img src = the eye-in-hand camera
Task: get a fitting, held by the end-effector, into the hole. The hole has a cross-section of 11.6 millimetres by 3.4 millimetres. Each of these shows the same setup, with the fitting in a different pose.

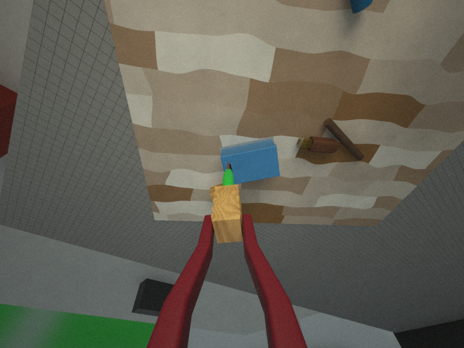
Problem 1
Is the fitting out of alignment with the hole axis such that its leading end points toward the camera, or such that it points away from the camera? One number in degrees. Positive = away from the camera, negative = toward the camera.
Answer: -11
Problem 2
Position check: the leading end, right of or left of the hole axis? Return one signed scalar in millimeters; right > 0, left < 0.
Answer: -1.8
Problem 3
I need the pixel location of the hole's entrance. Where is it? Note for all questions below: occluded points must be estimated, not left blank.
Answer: (230, 168)
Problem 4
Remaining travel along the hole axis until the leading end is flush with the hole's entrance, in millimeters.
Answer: Can't tell exactly at this size: roughly 0 to 17 mm. A closer look would settle it.

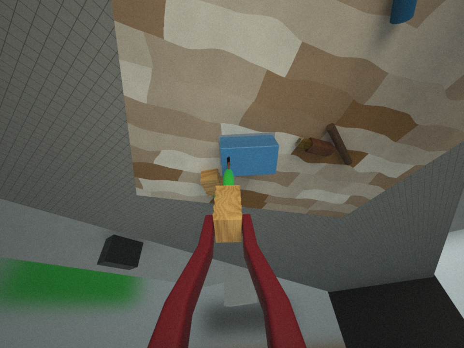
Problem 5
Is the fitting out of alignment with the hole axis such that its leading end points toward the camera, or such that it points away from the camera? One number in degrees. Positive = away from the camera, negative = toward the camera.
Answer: -1
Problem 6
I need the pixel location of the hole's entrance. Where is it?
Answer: (228, 161)
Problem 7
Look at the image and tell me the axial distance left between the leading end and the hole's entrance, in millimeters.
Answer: 3.6 mm

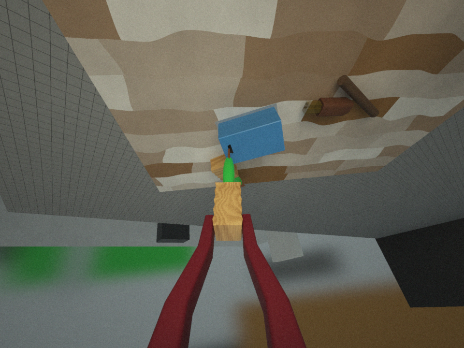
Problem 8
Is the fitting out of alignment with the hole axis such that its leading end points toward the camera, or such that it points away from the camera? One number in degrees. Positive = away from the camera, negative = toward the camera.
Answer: -4
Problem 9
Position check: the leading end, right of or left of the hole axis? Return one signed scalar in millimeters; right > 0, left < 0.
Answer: -1.7
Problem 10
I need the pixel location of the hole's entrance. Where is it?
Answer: (230, 149)
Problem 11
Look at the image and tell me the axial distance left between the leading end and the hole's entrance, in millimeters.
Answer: 2.3 mm

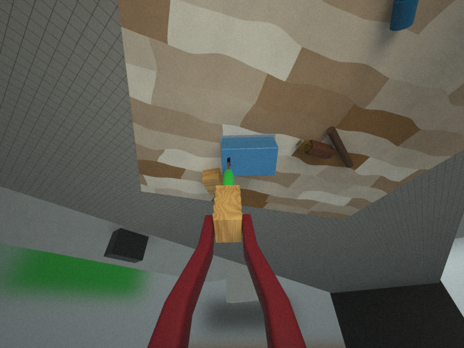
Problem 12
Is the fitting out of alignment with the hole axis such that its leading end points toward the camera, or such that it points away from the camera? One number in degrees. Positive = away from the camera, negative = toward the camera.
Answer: 0
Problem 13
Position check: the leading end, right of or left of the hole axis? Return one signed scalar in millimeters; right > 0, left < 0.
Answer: 0.0
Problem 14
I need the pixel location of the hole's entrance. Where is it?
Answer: (228, 161)
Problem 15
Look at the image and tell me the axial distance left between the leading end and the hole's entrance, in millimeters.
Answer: 8.7 mm

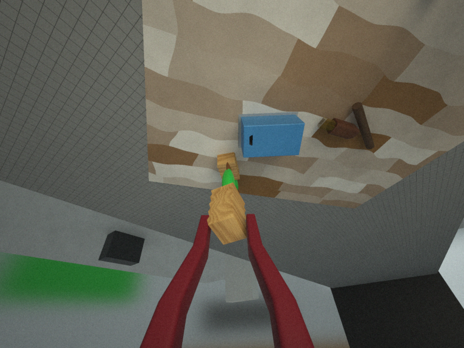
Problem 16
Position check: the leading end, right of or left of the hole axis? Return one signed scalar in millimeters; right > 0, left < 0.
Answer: -27.7
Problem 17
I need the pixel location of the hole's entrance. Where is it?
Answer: (251, 140)
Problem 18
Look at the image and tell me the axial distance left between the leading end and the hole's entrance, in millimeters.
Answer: 7.1 mm

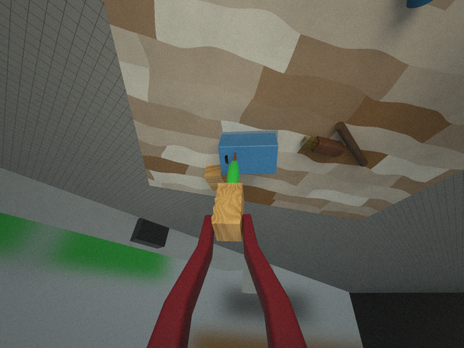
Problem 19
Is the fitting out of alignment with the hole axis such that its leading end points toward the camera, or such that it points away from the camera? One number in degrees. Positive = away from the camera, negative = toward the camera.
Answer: -7
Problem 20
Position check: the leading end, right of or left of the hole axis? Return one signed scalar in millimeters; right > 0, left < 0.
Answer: 8.4
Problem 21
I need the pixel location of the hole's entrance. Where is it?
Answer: (226, 159)
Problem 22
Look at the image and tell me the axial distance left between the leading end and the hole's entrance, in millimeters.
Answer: 4.5 mm

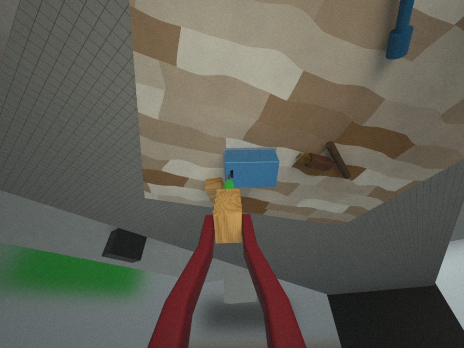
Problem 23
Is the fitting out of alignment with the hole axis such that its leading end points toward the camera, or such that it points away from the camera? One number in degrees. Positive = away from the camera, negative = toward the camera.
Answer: 11
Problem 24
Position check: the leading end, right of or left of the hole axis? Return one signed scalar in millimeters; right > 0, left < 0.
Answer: -2.9
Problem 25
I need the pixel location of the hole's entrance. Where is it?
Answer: (231, 174)
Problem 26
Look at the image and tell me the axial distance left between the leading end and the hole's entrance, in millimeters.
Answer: 9.6 mm
